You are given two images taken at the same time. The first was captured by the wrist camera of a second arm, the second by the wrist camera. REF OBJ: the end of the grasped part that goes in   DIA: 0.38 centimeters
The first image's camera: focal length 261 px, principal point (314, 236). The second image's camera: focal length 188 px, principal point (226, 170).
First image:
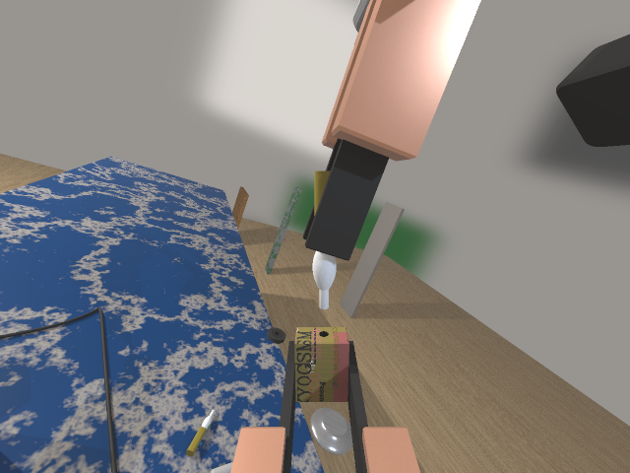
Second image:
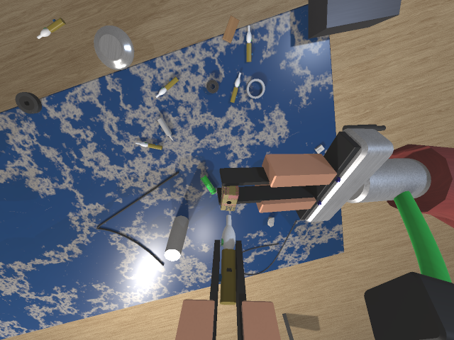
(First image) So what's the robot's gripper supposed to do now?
It's lined up and straight, so guide it straight in.
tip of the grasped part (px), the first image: (324, 307)
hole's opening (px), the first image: (323, 334)
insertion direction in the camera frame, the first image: [0.00, 0.97, 0.22]
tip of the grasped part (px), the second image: (228, 216)
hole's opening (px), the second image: (229, 202)
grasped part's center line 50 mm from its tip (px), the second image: (228, 294)
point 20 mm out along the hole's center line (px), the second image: (228, 225)
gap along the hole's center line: 12.3 mm
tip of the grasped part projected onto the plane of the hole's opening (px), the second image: (229, 202)
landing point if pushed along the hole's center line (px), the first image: (323, 334)
